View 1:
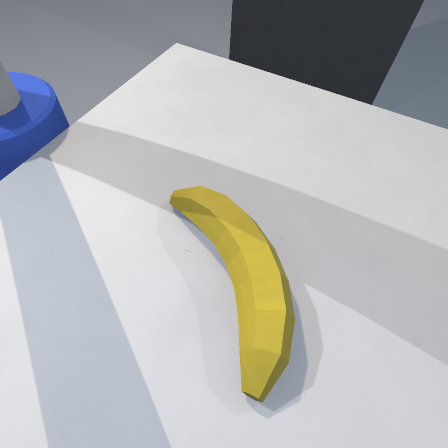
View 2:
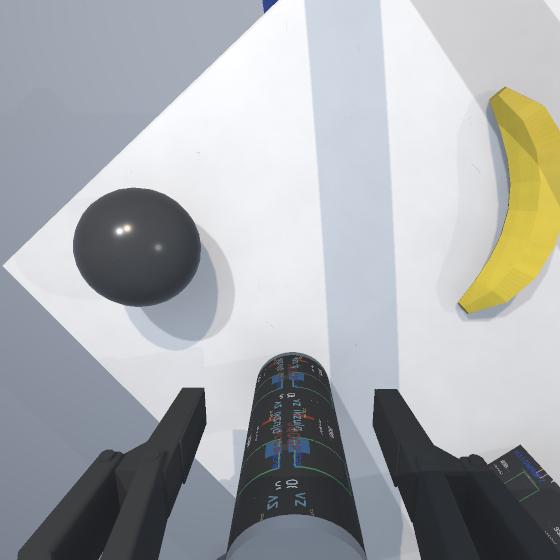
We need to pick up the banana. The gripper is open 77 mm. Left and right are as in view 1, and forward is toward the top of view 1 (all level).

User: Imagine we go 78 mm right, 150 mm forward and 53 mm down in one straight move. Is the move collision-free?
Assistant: Yes
